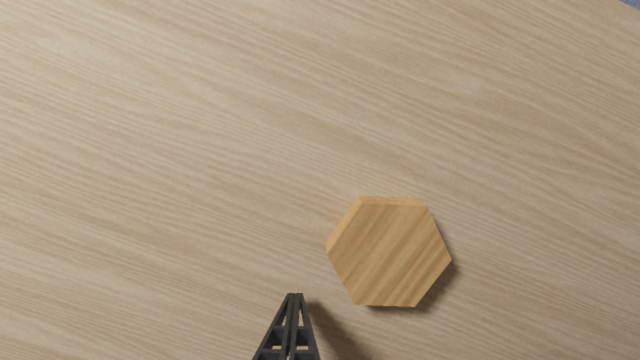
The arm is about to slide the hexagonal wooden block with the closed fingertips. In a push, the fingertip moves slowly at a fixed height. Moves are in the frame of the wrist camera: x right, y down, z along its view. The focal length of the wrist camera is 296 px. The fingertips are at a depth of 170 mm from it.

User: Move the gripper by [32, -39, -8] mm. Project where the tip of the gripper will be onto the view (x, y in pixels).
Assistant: [351, 232]

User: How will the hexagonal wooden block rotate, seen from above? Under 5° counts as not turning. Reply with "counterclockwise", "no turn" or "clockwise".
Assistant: clockwise
